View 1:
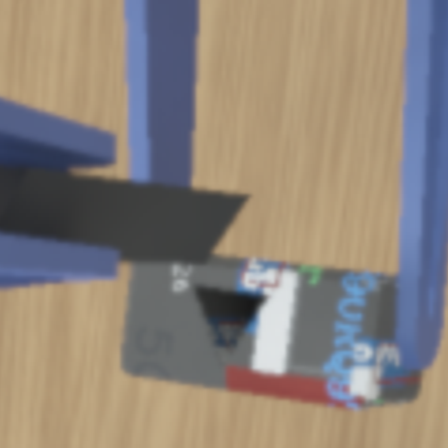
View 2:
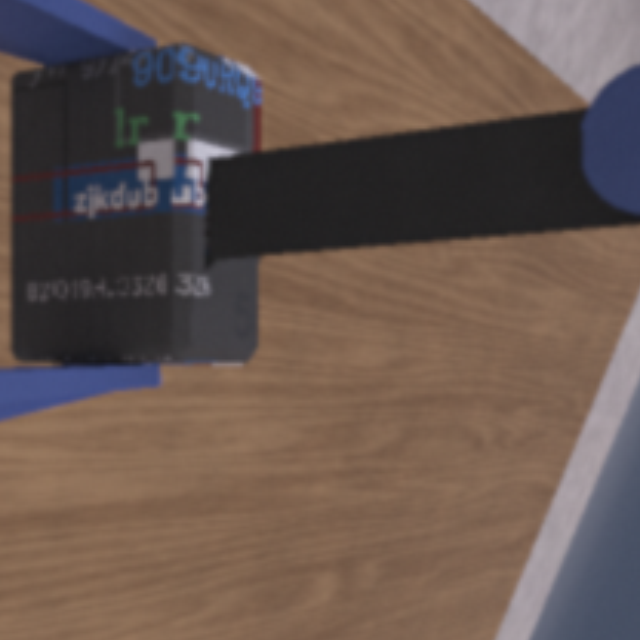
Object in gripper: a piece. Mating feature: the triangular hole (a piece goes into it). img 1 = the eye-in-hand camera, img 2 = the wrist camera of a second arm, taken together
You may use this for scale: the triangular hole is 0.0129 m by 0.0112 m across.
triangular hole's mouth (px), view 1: [228, 314]
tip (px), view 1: [210, 216]
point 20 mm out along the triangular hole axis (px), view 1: [172, 312]
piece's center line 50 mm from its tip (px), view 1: [46, 201]
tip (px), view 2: [223, 212]
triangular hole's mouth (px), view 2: [221, 224]
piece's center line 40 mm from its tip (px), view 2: [552, 177]
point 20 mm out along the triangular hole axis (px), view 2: [356, 213]
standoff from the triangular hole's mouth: 9.3 mm
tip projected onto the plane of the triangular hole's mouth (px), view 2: [160, 218]
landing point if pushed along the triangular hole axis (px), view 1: [235, 220]
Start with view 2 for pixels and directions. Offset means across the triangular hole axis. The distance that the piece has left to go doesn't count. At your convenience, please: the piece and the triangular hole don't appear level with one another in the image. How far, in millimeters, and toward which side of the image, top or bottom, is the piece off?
Toward the top, 1.5 mm
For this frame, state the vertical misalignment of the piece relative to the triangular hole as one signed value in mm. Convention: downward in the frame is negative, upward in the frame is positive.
+1.5 mm
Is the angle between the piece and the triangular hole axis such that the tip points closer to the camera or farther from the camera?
closer
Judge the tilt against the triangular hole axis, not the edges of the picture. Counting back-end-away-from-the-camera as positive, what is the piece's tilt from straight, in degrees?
2 degrees
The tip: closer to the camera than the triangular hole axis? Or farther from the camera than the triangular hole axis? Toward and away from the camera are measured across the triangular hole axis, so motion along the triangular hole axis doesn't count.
closer
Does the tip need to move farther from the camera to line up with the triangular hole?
yes
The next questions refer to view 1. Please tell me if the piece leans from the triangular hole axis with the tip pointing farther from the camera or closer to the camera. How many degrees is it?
farther, 1°
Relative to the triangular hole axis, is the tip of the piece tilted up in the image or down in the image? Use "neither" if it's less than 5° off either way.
neither
